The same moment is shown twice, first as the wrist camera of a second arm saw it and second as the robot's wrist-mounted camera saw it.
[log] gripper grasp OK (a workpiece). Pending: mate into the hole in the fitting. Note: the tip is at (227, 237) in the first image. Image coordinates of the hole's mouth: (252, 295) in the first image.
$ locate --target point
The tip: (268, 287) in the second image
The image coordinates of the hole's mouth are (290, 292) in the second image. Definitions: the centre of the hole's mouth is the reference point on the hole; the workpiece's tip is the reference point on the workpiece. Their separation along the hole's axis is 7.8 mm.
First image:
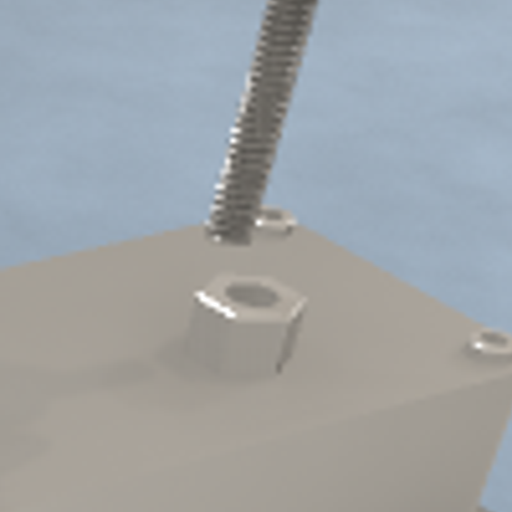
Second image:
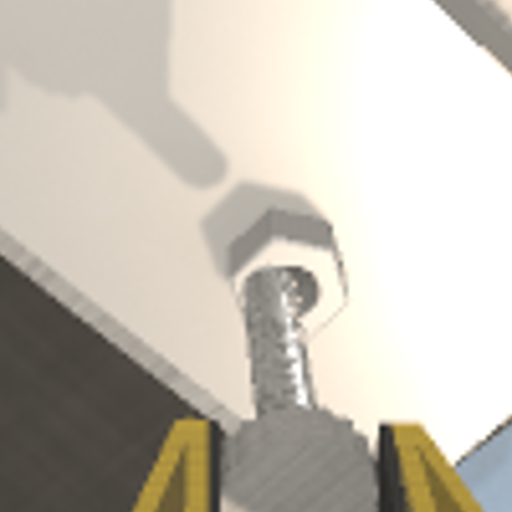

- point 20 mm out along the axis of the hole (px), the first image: (295, 136)
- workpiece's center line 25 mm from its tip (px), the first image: (285, 26)
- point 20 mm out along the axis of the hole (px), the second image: (299, 384)
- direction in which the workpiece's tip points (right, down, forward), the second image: [0.00, -0.44, 0.90]
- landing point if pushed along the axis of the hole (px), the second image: (266, 254)
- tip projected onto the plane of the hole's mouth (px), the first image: (212, 297)

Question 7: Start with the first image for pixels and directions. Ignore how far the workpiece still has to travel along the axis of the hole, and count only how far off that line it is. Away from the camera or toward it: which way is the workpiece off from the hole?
toward

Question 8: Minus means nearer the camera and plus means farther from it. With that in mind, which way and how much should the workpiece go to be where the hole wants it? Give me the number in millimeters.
+3 mm

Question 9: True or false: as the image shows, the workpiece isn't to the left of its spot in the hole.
False
